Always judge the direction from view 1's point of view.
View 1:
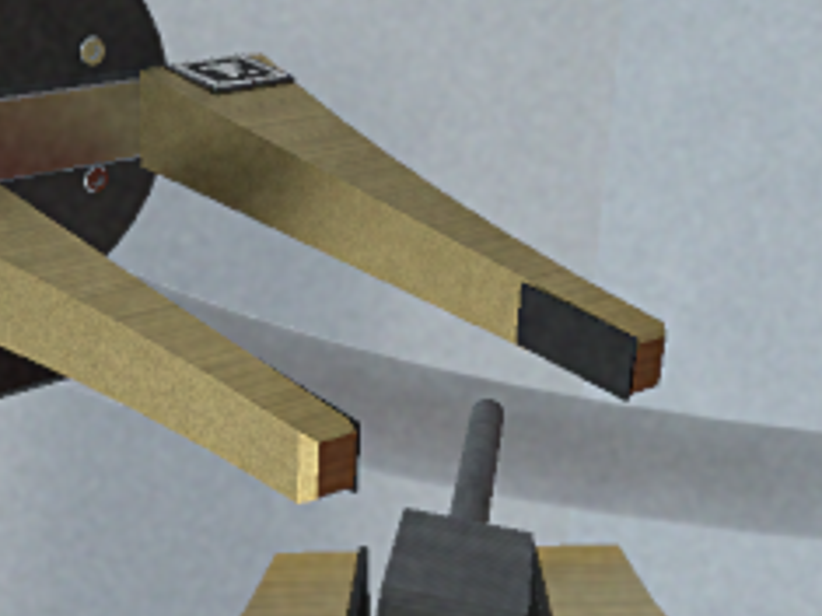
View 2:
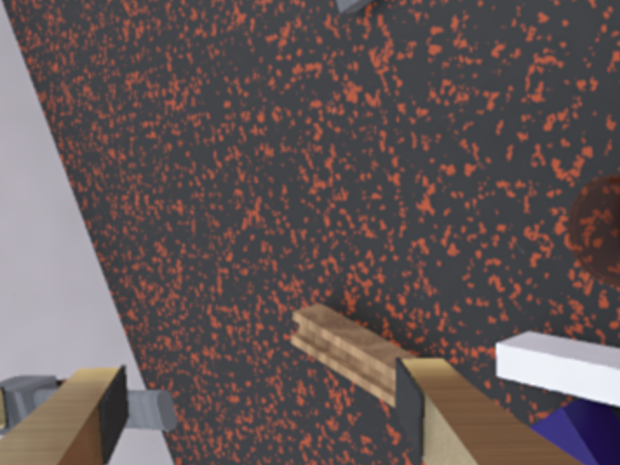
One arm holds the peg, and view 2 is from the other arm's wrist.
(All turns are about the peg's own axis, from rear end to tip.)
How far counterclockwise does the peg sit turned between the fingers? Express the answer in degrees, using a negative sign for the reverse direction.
-12
